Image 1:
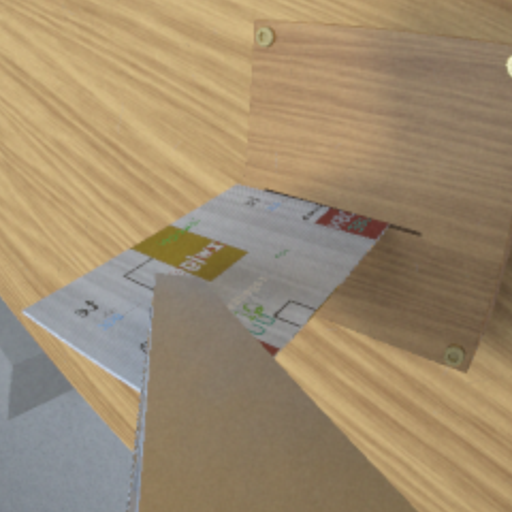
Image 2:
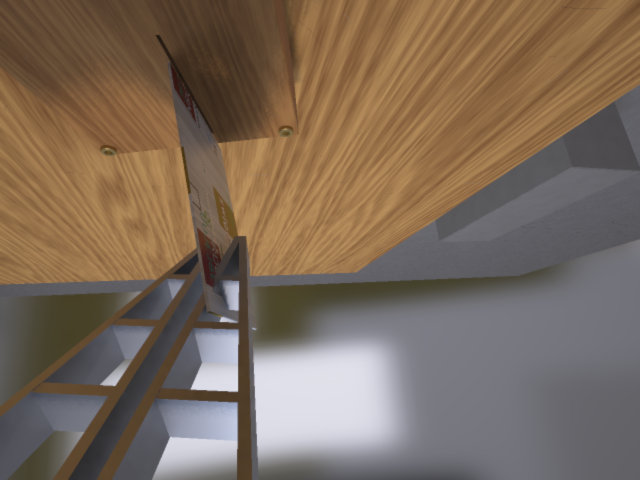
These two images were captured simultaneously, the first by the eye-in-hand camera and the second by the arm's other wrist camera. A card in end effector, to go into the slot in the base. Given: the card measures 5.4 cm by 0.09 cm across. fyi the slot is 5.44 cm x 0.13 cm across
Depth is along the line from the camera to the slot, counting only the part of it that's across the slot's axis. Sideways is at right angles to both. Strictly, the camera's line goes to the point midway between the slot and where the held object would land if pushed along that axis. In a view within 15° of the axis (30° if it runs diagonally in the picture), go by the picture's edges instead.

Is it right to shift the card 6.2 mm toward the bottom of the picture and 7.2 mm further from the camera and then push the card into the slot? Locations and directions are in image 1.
Not yet. That move goes the wrong way. Tilt the card's tail end 8 deg toward the top of the picture and 5 deg nearer to the camera, pivoting on its leading end. Move the card 6.2 mm toward the bottom of the picture and 7.2 mm nearer to the camera. Then guide it straight in.
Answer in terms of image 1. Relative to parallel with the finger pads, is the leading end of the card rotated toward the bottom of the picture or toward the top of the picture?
Up
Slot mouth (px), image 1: [337, 210]
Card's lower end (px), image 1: [308, 203]
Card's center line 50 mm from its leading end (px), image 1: [209, 281]
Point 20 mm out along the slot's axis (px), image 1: [306, 228]
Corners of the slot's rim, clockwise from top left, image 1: [266, 188], [418, 231], [417, 235], [266, 192]
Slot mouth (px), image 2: [190, 93]
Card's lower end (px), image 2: [198, 112]
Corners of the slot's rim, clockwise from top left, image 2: [156, 37], [160, 37], [213, 132], [211, 132]
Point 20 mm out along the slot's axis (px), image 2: [189, 139]
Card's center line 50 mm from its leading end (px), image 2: [219, 224]
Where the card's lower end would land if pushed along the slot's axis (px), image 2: [198, 109]
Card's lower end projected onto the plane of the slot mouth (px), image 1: [310, 202]
